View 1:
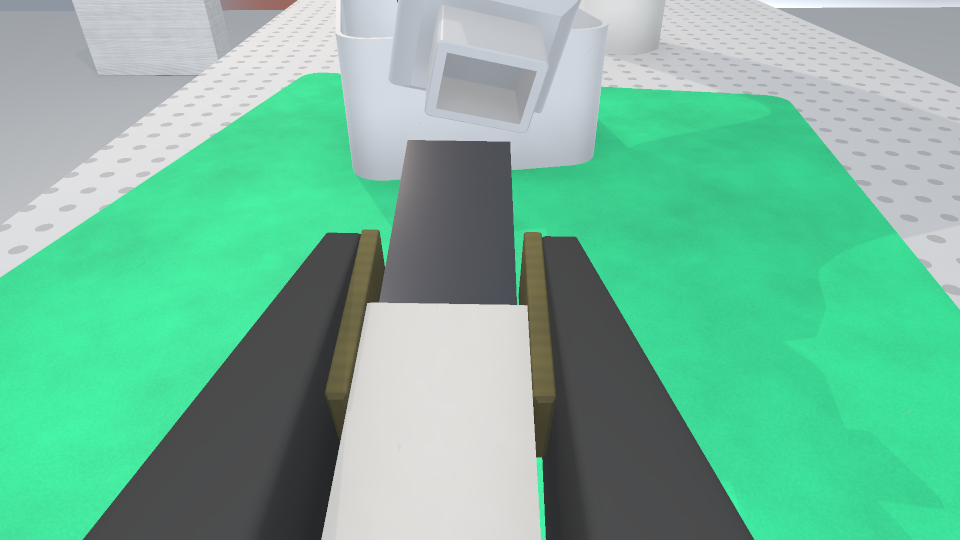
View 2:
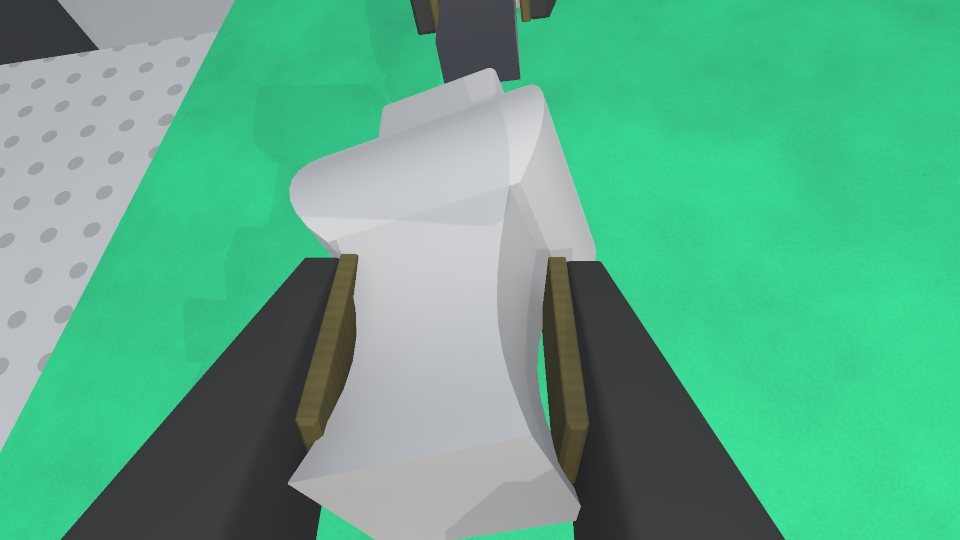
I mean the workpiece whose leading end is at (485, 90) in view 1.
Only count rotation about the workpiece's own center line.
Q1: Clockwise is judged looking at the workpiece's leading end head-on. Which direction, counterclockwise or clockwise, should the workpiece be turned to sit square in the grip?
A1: counterclockwise
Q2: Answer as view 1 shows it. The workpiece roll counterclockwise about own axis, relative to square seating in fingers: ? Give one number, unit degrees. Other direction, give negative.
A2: -21
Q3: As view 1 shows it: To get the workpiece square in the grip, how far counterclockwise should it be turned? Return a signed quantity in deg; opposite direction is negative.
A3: 21
